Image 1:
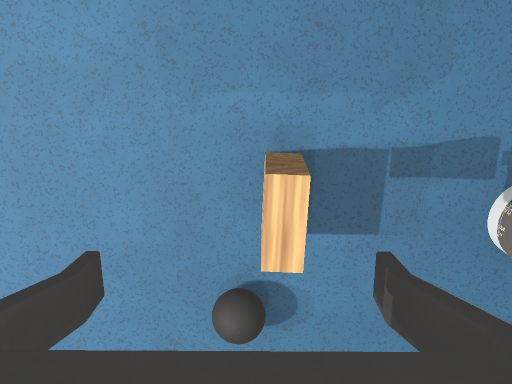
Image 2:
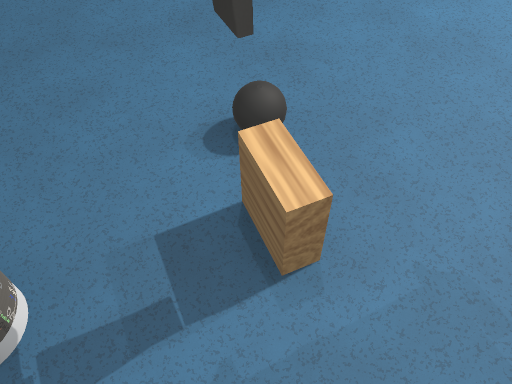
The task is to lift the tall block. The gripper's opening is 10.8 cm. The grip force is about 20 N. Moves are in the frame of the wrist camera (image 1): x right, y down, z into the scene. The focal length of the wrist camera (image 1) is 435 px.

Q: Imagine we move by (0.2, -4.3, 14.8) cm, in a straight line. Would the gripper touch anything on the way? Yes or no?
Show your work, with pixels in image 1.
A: Path of the gripper's tip: (237, 274) to (249, 177)
Height above the table: 17.3 cm to 1.9 cm
Nothing is in the way.
Answer: No
